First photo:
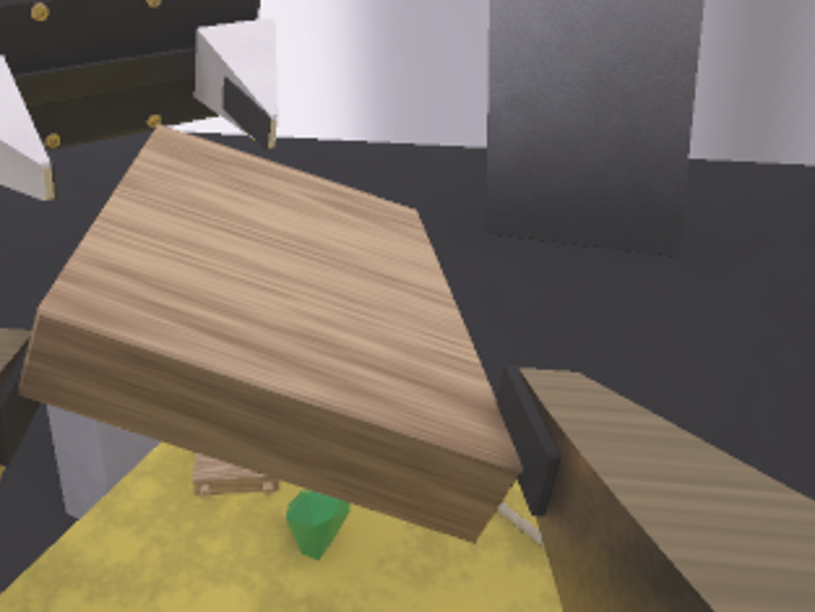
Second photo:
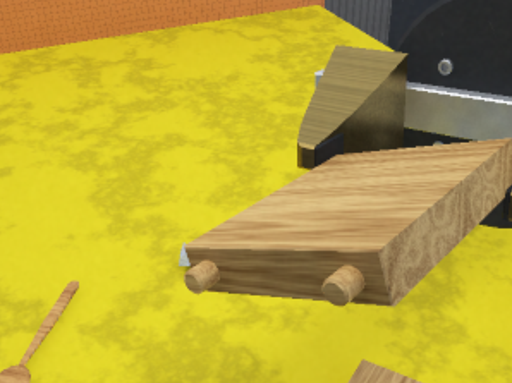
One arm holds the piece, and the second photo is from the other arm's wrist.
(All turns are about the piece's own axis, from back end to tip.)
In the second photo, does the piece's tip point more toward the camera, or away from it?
toward

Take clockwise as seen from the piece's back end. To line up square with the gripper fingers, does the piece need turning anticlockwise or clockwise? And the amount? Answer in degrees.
16° anticlockwise

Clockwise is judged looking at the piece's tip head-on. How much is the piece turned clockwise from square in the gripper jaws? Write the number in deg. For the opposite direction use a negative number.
-16
